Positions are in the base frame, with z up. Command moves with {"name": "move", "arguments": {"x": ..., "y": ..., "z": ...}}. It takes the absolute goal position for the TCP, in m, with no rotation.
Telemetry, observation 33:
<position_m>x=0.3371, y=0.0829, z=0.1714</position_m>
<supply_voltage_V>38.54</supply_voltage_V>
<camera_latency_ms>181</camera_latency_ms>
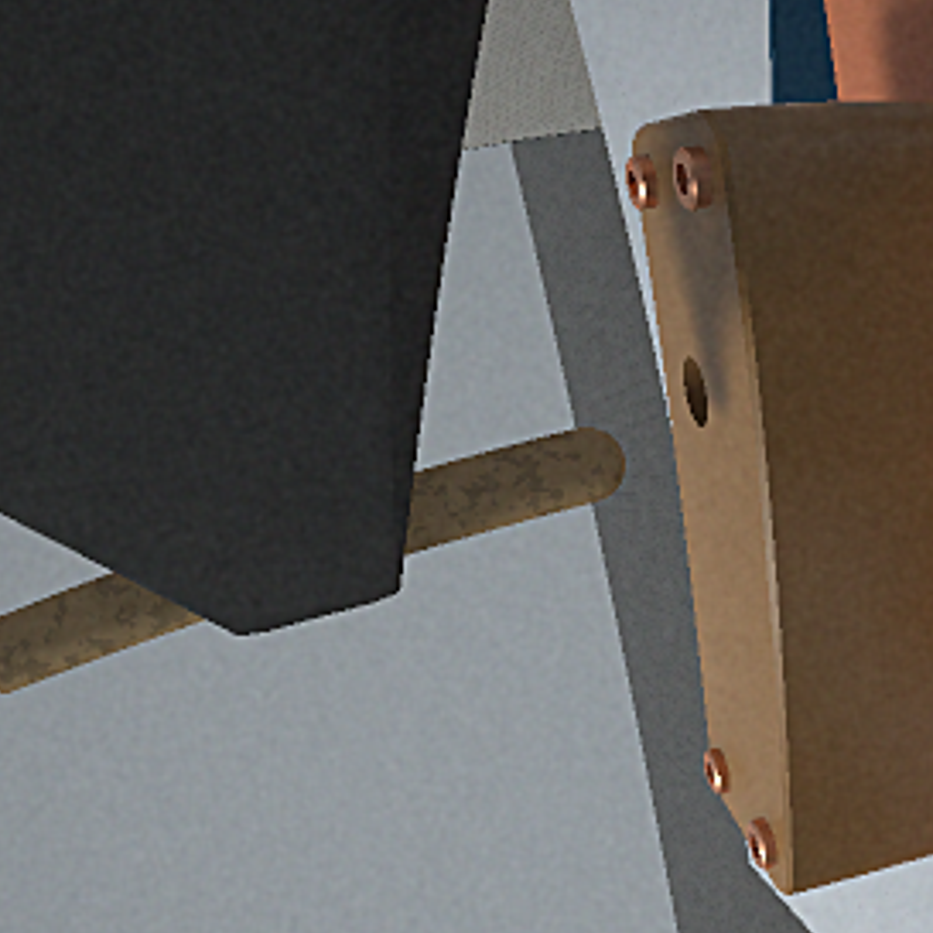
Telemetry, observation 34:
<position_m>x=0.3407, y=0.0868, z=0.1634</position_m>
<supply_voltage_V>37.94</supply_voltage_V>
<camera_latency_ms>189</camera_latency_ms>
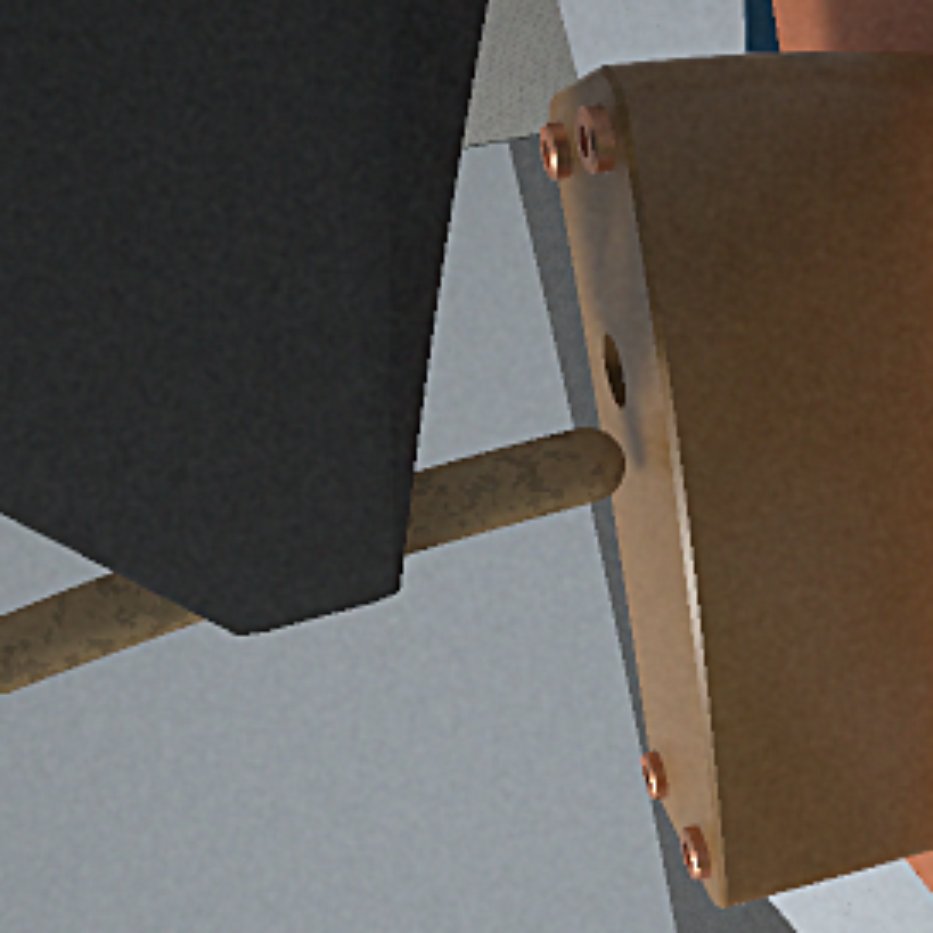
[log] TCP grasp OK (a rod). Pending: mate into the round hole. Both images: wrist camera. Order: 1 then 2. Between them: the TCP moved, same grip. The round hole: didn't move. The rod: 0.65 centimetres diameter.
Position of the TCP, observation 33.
x=0.3371, y=0.0829, z=0.1714
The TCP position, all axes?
x=0.3407, y=0.0868, z=0.1634
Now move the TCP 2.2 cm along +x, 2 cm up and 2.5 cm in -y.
{"name": "move", "arguments": {"x": 0.3627, "y": 0.0618, "z": 0.1834}}
